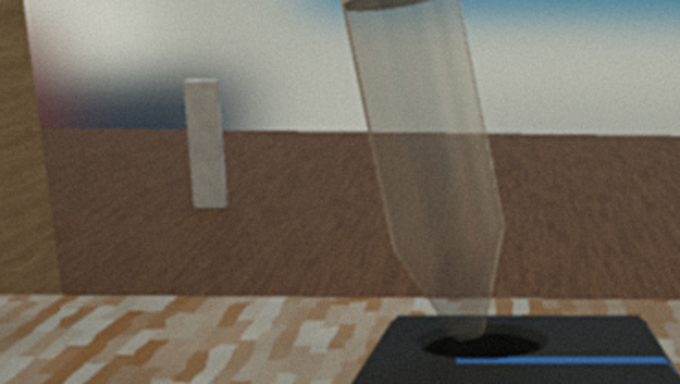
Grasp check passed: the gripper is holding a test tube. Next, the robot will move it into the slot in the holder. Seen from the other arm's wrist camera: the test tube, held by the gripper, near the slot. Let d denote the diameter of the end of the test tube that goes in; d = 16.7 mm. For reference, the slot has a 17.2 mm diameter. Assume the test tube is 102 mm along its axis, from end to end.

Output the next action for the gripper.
Swing the test tube's rear end 11.2° to the right, pivoting on its tip. Shift the test tube 0.0019 m to the right and 0.0006 m toward the viewer. Then slide it straight in.

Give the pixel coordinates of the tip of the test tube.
[469, 335]

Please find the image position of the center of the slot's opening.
[482, 340]

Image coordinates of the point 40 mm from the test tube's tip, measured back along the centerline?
[414, 69]

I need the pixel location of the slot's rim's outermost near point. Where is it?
[483, 357]

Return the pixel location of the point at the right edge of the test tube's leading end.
[483, 332]

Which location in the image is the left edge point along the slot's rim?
[424, 341]

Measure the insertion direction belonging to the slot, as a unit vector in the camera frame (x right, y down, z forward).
[0.00, 1.00, 0.07]

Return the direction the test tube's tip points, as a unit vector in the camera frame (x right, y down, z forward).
[0.19, 0.98, 0.07]

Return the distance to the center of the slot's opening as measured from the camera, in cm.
12.2 cm

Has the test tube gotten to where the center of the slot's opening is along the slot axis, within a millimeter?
Yes

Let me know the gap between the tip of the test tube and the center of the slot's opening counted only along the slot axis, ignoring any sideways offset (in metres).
0.0006 m

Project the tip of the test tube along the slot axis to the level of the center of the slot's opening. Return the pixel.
[469, 339]
